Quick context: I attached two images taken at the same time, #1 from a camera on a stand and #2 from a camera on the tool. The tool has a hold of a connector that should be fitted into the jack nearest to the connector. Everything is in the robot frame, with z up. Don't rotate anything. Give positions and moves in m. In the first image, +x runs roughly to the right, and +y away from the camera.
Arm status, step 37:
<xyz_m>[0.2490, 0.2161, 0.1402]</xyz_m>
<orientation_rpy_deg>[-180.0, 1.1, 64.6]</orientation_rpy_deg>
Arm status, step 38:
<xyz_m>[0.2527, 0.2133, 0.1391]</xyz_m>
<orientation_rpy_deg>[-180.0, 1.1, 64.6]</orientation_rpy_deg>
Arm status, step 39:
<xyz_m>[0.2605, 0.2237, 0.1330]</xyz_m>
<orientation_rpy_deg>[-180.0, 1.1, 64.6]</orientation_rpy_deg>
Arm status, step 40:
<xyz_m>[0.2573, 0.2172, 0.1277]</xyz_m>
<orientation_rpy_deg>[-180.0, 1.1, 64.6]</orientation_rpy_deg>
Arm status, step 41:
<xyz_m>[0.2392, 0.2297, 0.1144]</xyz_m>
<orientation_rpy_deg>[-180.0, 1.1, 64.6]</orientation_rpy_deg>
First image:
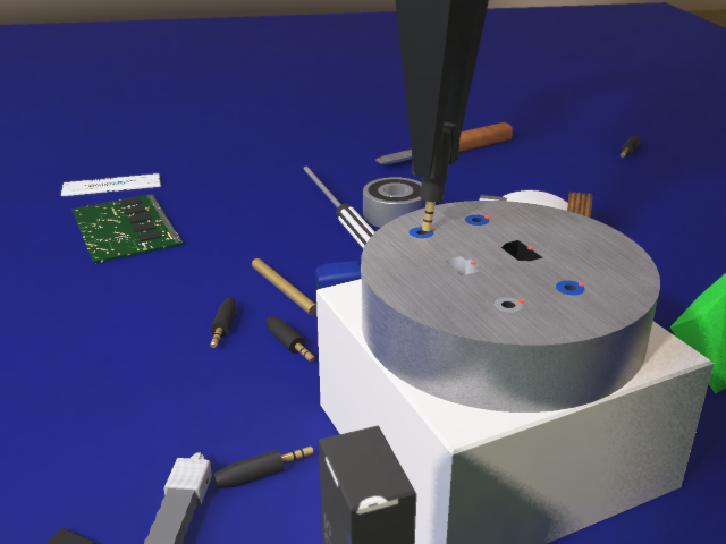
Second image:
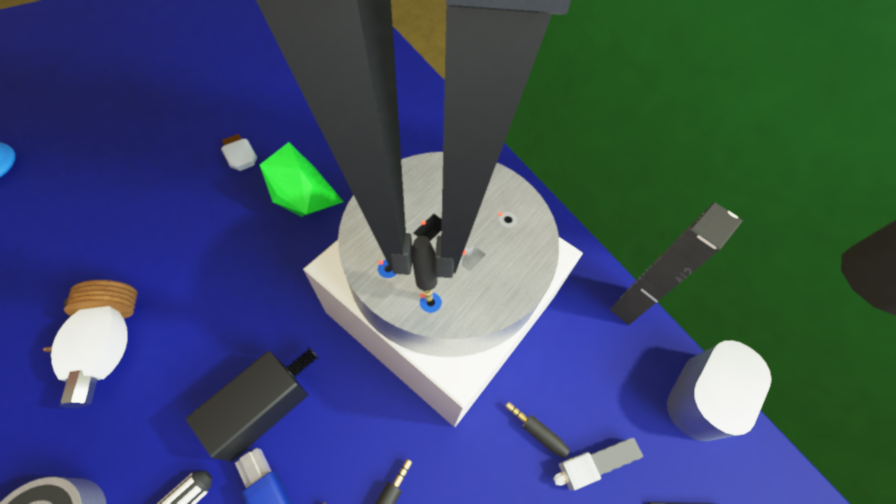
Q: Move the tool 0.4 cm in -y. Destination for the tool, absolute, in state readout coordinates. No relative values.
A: [0.2392, 0.2257, 0.1144]
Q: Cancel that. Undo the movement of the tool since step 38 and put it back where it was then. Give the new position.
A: [0.2527, 0.2133, 0.1391]
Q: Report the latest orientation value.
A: [-180.0, 1.1, 64.6]
